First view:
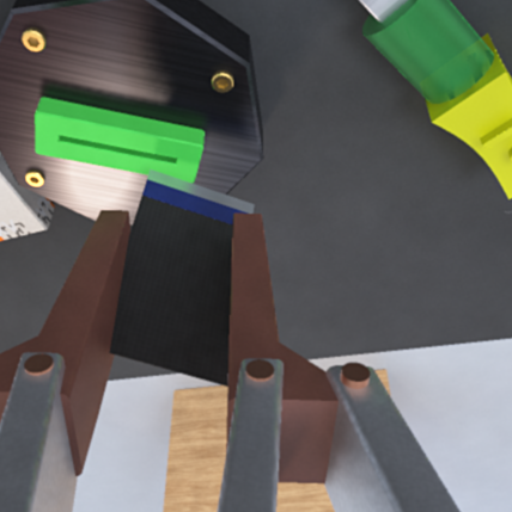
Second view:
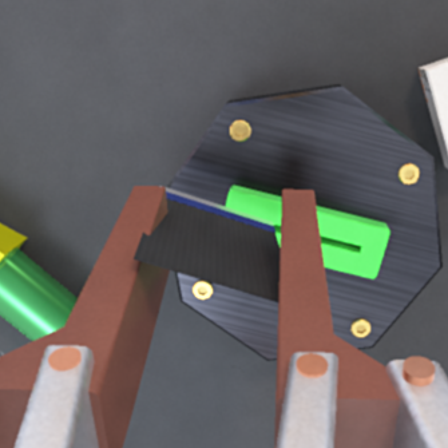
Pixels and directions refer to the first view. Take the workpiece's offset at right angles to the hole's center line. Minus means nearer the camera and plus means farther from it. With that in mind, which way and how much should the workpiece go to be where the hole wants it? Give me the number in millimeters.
-4.4 mm

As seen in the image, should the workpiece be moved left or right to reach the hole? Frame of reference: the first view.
Left

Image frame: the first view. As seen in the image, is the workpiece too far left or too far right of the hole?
Too far right

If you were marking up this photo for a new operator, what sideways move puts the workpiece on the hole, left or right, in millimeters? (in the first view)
Left, 23.5 mm

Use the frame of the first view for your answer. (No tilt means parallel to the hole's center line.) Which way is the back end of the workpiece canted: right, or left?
It's canted left.

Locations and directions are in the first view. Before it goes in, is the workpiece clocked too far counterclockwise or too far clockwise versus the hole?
clockwise

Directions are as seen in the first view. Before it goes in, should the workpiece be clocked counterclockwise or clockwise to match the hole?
counterclockwise

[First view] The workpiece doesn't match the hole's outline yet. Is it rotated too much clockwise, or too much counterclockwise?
It's rotated too much clockwise.

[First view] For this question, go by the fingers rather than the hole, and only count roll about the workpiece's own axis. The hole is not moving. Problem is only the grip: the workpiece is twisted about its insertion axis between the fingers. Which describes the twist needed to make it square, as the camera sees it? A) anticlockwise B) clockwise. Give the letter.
A
